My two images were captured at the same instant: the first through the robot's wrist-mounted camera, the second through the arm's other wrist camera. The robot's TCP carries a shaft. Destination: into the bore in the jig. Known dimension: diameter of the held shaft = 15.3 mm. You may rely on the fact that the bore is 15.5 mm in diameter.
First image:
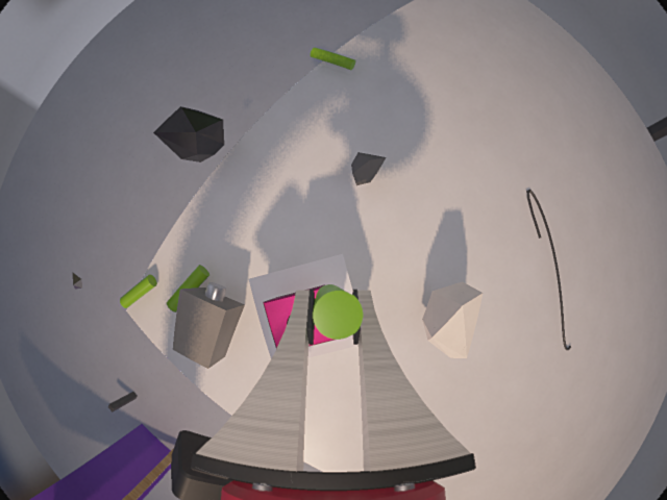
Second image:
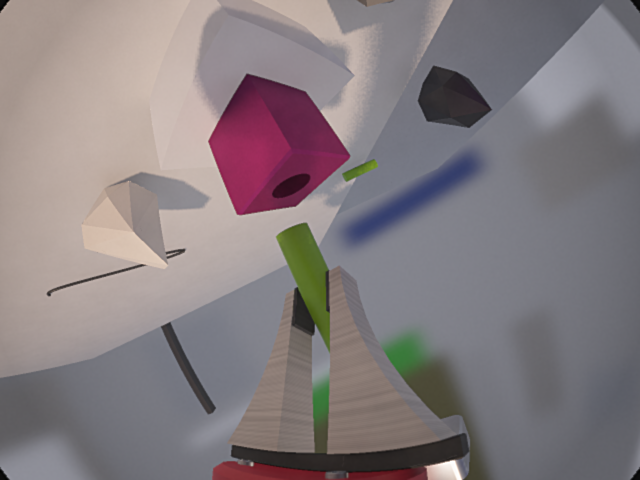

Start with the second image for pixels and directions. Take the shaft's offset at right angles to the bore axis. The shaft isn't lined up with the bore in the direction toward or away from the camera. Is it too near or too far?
Too far
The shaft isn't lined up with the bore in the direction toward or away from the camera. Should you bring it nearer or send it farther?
Nearer
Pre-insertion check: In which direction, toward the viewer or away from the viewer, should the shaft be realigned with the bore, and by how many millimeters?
Toward the viewer, 22 mm
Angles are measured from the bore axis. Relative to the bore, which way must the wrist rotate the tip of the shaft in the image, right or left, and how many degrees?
Left, 3 degrees
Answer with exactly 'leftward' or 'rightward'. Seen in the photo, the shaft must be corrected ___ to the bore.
rightward
